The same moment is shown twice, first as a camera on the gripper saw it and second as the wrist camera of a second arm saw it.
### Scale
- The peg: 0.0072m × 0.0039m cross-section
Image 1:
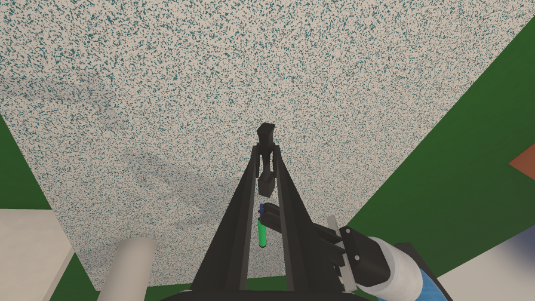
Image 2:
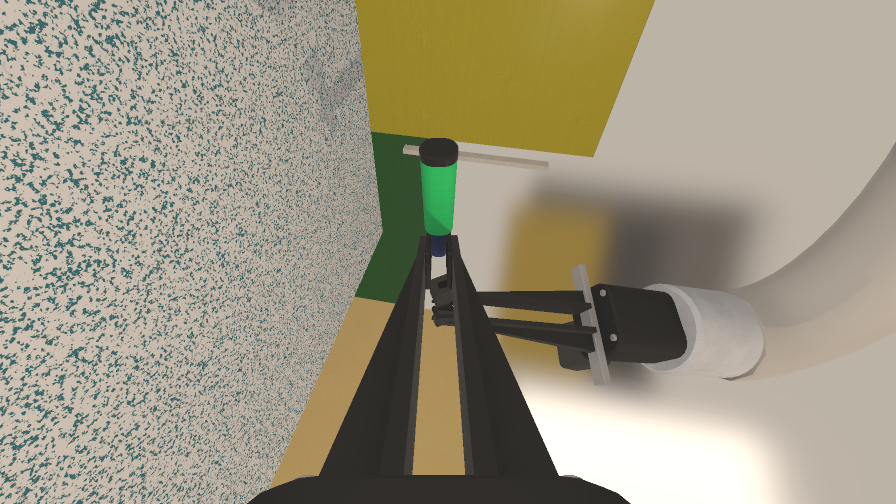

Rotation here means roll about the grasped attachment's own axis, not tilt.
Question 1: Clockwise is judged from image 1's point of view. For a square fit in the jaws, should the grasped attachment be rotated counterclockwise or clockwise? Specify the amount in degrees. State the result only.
counterclockwise, 22°
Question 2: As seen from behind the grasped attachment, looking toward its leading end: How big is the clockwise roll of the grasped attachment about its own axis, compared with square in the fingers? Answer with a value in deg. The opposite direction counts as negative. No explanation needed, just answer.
+22
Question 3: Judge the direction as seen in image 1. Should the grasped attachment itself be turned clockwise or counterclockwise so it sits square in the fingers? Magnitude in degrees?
counterclockwise, 22°
